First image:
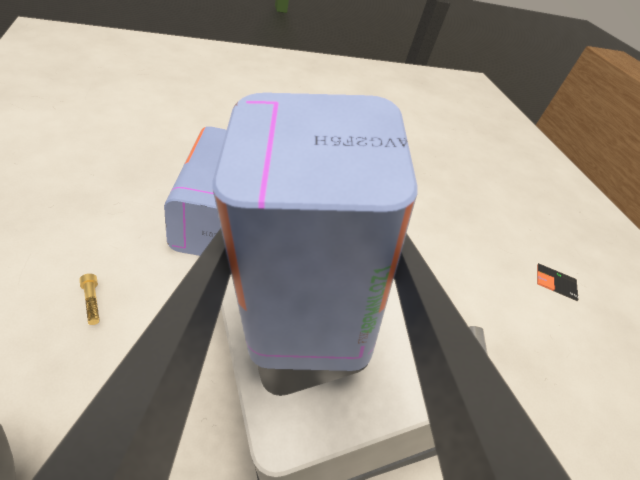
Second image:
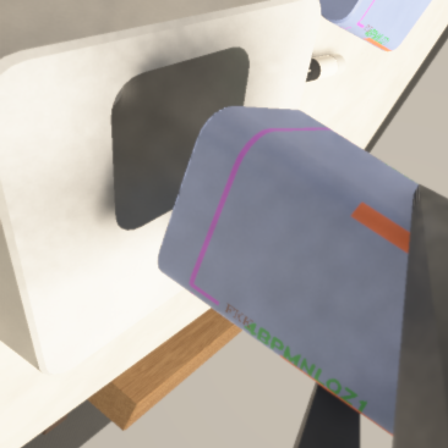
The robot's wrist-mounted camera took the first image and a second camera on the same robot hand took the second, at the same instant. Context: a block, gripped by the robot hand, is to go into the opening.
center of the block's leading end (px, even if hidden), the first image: [311, 314]
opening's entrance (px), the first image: [305, 332]
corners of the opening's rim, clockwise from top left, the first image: [241, 302], [337, 277], [376, 366], [265, 401]
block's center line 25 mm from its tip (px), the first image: [312, 279]
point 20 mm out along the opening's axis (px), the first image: [305, 309]
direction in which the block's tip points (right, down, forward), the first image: [-0.02, 0.67, 0.74]
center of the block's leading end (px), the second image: [234, 186]
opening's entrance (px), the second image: [185, 140]
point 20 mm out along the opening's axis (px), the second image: [241, 177]
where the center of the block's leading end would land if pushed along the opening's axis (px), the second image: [177, 148]
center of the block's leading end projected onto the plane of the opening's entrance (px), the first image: [310, 338]

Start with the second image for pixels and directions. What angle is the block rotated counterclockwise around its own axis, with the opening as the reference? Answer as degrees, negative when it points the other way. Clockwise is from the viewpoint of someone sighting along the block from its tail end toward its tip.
-19

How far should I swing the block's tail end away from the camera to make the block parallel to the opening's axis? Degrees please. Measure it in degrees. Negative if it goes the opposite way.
0

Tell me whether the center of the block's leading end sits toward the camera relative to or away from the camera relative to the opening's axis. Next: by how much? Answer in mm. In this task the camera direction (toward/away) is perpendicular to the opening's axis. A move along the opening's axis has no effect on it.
1 mm toward

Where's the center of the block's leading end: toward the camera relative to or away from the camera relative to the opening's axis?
toward
